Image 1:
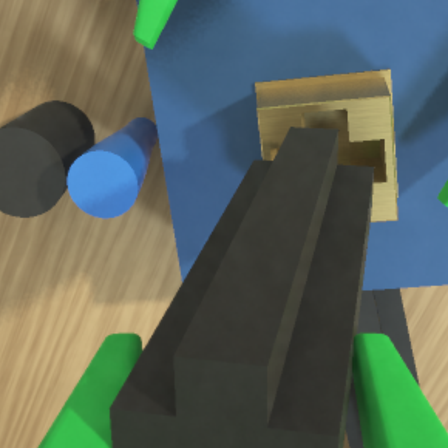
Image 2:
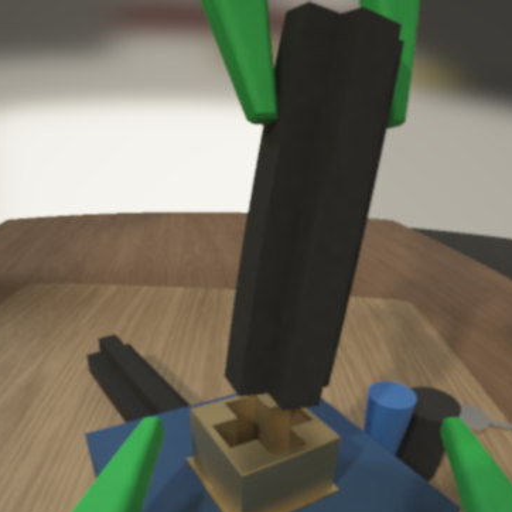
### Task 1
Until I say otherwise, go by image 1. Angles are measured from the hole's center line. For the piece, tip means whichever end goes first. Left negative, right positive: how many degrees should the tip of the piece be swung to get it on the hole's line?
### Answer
-6°
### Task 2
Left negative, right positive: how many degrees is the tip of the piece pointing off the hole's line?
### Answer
6°
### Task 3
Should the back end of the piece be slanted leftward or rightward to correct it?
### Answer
It should be slanted rightward.
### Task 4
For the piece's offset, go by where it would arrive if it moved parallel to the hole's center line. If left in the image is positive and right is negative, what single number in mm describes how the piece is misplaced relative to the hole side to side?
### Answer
+4 mm
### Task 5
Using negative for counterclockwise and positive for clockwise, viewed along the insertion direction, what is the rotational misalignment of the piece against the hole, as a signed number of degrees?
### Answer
+7°
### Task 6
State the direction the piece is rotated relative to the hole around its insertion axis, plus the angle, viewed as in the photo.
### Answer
clockwise, 7°
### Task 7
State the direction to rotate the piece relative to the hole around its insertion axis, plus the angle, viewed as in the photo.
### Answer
counterclockwise, 7°
